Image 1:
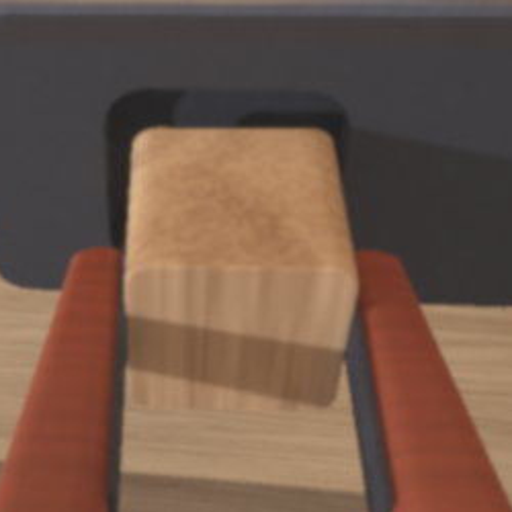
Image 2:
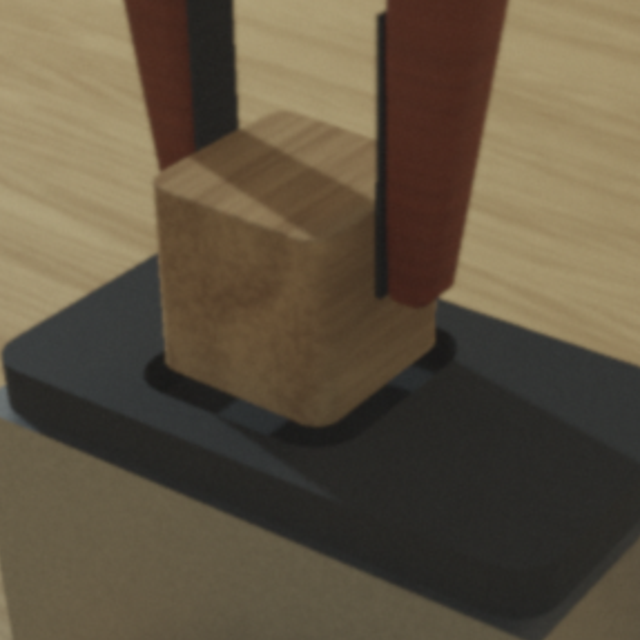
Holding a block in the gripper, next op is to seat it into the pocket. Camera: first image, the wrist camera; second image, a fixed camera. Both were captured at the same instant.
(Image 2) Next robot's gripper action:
It's lined up and straight, so slide it straight in.
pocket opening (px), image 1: (222, 186)
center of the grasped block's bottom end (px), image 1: (228, 203)
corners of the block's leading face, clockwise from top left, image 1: (132, 127), (335, 127), (313, 271), (135, 268)
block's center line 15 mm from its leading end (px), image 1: (232, 286)
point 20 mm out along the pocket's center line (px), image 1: (221, 298)
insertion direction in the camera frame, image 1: [0.10, -0.69, 0.72]
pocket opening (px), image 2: (303, 358)
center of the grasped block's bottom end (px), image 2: (302, 351)
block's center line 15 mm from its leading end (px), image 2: (299, 242)
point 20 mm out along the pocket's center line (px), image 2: (295, 212)
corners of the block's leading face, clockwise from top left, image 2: (155, 363), (284, 278), (444, 339), (322, 433)
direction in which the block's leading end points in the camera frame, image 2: [-0.05, 0.83, 0.56]
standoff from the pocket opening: 2.0 mm
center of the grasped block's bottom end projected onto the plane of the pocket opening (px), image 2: (303, 365)
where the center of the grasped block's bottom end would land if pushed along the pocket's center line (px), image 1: (228, 193)

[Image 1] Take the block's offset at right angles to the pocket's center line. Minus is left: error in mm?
0.8 mm

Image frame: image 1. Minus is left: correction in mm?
-0.8 mm

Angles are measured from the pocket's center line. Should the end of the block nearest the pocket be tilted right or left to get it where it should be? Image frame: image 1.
right

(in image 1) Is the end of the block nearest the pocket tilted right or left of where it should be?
left
